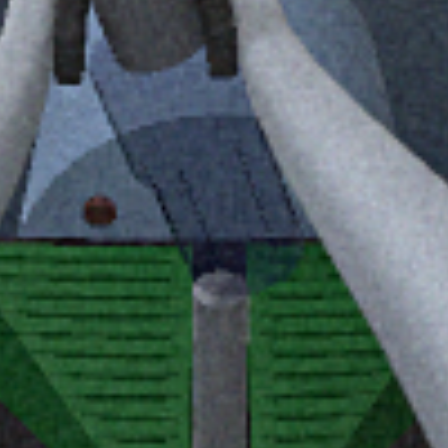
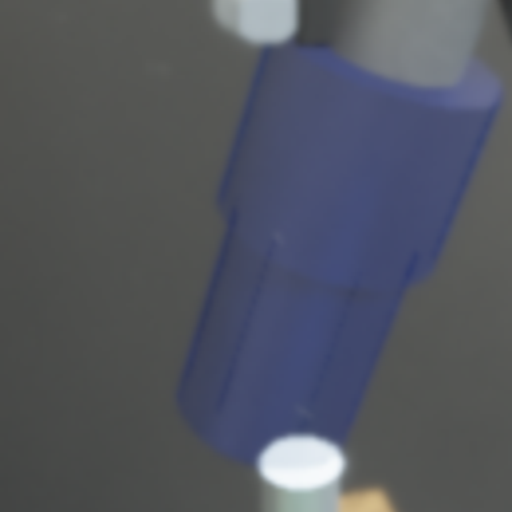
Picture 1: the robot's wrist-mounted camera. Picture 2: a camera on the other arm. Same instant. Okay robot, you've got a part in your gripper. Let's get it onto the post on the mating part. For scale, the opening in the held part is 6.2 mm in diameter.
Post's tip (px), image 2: (300, 462)
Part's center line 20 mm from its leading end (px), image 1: (189, 113)
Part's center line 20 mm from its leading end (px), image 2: (346, 174)
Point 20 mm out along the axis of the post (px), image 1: (218, 141)
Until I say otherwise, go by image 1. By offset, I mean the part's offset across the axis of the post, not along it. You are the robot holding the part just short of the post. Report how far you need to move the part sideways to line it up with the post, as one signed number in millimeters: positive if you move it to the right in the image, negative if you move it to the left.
-2.9 mm
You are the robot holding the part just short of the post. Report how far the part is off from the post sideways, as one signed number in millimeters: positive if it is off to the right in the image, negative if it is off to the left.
+2.9 mm
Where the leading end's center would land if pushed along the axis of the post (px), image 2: (261, 464)
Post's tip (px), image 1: (220, 289)
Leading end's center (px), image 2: (260, 417)
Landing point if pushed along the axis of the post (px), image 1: (247, 286)
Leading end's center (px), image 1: (248, 257)
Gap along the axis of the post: 4.3 mm
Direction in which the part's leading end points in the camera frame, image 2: [-0.29, 0.74, 0.60]
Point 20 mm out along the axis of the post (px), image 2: (301, 221)
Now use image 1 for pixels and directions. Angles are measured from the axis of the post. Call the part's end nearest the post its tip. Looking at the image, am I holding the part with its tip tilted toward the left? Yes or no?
No
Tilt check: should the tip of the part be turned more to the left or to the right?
left
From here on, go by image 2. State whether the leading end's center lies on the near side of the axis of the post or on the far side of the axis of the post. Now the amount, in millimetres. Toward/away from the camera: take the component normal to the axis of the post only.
Near side, 0.3 mm
